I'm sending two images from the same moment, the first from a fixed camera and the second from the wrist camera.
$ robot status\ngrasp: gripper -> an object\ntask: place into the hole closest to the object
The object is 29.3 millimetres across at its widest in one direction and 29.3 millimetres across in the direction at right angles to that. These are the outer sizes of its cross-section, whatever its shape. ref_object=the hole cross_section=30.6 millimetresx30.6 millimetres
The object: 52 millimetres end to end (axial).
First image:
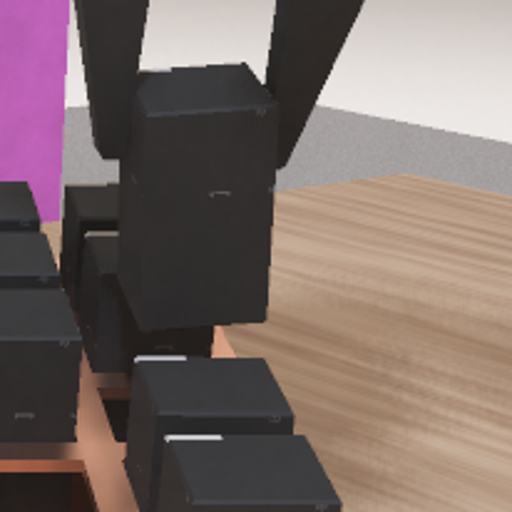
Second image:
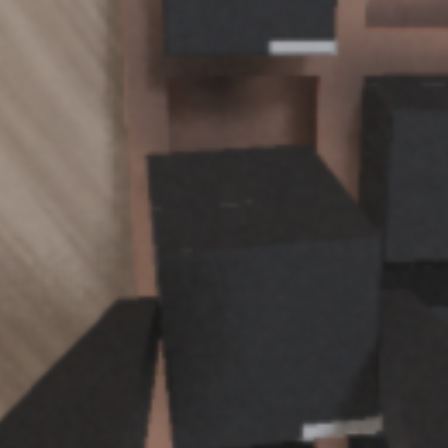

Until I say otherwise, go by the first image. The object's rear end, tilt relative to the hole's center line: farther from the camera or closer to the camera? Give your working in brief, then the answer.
If it were straight, the object would be seen about 68° from end-on
It's seen about 65° from end-on
Its rear end leans 68 - 65 = 3° closer to the camera, so its tip points farther from the camera
=> Closer
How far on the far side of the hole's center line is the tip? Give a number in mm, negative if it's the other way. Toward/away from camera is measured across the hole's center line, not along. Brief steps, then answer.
The first image: tip at (190, 301), hole at (169, 414)
The second image: tip at (232, 226), hole at (244, 150)
Let g be the gap along the axis, d the offset away from the first image's camera, and s the offset to the right in the first image
s ≈ 2.1 mm
In the first image it looks 26.8 mm out along the axis: 0.91 g + 0.42 d = 26.8
In the second image it looks 13.2 mm out along the axis: 0.3 g + 0.89 d - 0.35 s = 13.2
Solving: g = 26.3 mm, d = 6.8 mm
=> 6.8
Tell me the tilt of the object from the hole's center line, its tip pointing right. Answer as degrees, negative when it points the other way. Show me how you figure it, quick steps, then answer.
Tip at (190, 301)
50 mm back along its center line: (197, 95)
If it were straight, that would be at (212, 91)
The difference has a component of 13.8 px left
At about 4.54 px/mm, that's 13.8 / 4.54 = 3.0 mm
Its rear end leans asin(3.0 / 50) = 3° that way, so its tip points right
=> 3
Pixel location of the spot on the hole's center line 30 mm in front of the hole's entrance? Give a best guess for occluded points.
(181, 296)
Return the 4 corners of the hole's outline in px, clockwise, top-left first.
(96, 387), (219, 387), (245, 442), (115, 442)
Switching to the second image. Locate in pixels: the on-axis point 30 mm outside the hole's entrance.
(252, 200)
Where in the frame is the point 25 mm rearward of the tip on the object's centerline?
(249, 276)
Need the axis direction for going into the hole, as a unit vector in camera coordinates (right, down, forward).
[-0.09, -0.39, 0.91]
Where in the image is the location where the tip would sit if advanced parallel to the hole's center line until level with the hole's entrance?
(227, 179)
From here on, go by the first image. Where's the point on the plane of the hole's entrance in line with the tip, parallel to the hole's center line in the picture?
(179, 403)
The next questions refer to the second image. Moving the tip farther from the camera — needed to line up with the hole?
No
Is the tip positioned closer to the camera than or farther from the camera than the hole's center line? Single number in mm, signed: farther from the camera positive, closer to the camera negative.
5.7
